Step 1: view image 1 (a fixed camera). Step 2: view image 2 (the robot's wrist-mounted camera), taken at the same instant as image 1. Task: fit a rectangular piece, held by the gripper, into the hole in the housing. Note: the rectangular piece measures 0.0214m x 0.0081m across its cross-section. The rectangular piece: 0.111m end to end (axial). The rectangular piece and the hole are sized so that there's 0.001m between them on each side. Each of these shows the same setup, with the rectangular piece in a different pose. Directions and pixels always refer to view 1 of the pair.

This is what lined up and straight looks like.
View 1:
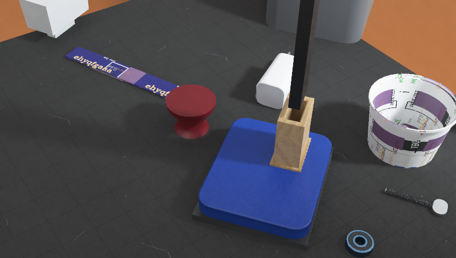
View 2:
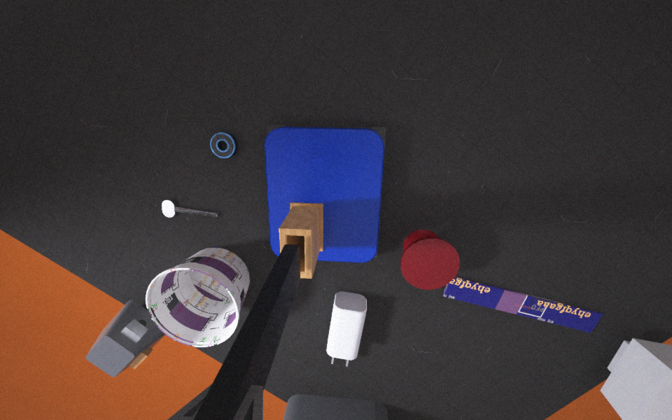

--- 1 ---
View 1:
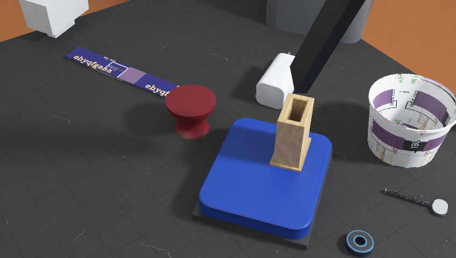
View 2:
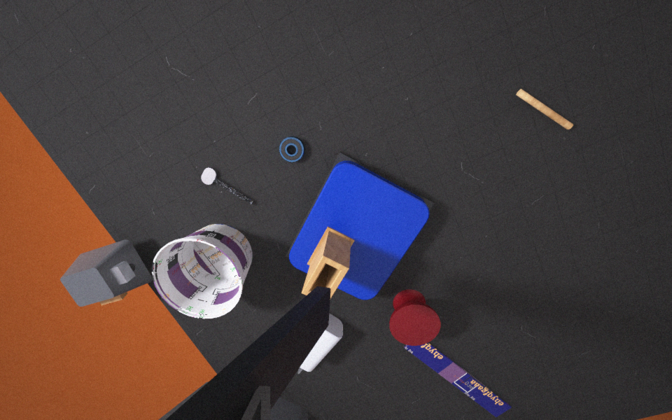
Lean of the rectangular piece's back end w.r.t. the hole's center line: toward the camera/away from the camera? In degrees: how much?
Toward, 13.5°
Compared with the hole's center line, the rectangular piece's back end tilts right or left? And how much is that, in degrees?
Right, 15.3°
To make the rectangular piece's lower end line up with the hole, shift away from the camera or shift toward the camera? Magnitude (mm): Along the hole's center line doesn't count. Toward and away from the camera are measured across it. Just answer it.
Away, 1 mm
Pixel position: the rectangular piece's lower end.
(298, 79)
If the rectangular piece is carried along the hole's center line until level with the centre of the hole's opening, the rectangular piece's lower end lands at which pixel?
(294, 110)
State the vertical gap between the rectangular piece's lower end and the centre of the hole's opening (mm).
26 mm

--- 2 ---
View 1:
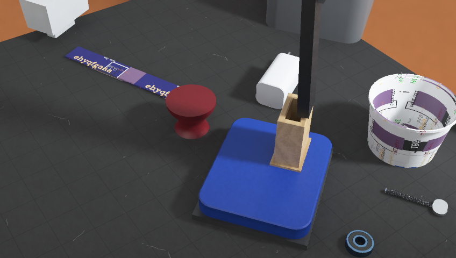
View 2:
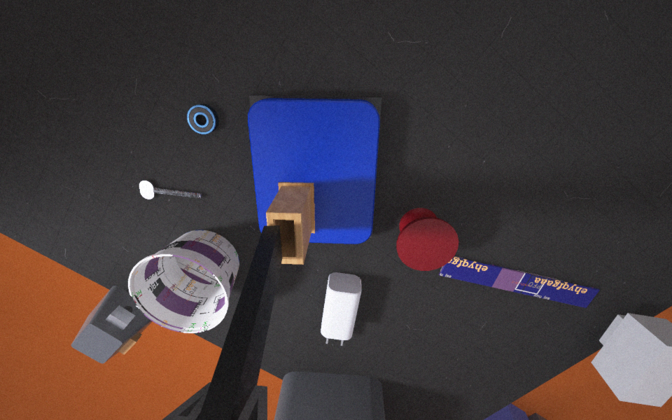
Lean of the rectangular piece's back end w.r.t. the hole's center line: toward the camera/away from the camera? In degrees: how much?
Away, 3.6°
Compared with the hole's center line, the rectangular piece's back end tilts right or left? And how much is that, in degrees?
Left, 3.9°
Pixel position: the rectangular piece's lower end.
(305, 108)
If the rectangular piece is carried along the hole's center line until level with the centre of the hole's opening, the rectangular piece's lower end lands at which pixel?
(305, 109)
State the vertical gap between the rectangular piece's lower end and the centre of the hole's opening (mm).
1 mm

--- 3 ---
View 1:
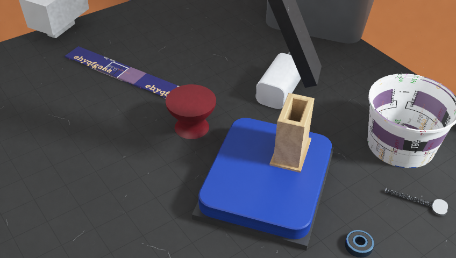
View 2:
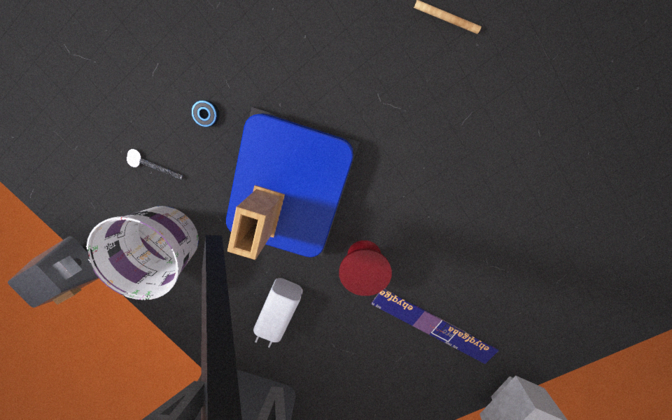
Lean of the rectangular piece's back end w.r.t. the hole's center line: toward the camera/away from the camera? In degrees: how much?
Away, 1.7°
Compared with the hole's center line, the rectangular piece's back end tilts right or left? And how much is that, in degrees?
Left, 25.4°
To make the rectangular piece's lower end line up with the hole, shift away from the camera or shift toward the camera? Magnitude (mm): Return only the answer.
Away, 1 mm
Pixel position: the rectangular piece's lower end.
(313, 76)
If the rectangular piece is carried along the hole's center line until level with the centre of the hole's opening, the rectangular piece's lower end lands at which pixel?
(308, 111)
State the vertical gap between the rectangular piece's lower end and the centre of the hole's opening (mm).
30 mm

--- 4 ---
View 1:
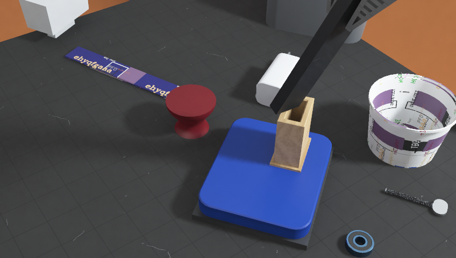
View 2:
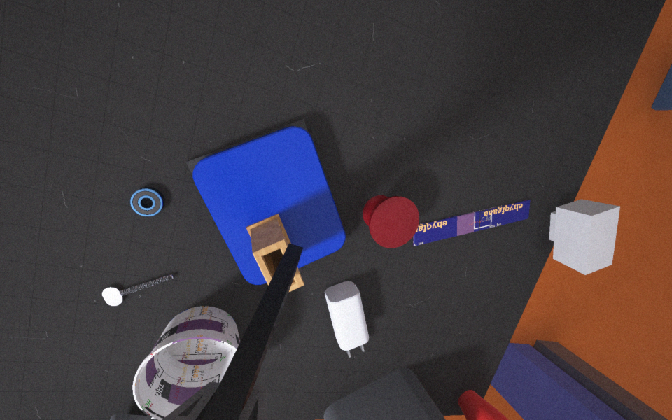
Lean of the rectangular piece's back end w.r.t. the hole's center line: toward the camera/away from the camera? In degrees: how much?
Toward, 7.4°
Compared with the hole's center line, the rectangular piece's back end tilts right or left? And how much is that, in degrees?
Right, 19.7°
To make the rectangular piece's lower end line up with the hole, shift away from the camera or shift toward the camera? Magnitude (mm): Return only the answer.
Away, 2 mm
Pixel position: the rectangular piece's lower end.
(284, 106)
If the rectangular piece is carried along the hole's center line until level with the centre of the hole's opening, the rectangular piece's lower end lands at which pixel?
(283, 109)
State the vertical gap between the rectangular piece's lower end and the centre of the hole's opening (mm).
3 mm

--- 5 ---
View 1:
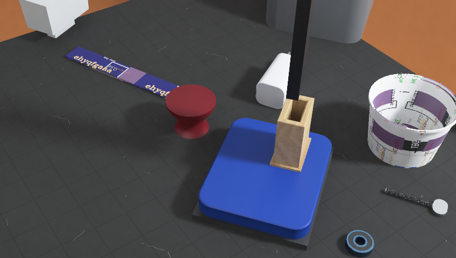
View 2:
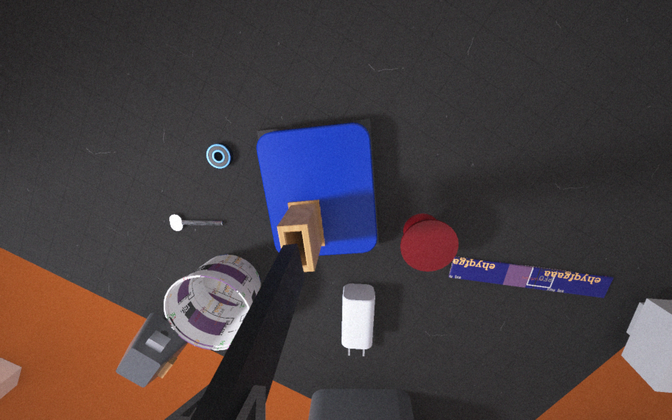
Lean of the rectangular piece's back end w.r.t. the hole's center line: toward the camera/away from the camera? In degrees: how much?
Away, 0.1°
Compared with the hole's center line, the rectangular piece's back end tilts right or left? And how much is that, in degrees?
Right, 0.2°
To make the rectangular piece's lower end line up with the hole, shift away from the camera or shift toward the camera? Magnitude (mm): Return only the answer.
Away, 1 mm
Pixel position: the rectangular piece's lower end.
(294, 89)
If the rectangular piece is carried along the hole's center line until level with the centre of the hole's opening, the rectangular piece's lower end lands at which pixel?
(292, 109)
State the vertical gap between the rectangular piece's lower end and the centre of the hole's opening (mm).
17 mm
